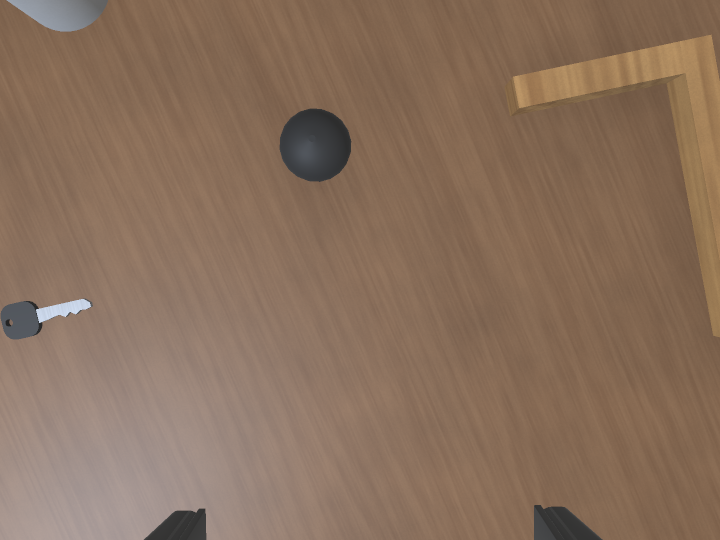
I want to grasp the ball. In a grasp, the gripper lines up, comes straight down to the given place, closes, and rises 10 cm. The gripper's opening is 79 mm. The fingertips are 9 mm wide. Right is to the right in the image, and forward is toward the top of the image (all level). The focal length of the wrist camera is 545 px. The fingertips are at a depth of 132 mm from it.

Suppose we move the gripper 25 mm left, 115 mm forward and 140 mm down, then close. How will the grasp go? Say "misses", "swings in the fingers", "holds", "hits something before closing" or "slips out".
holds
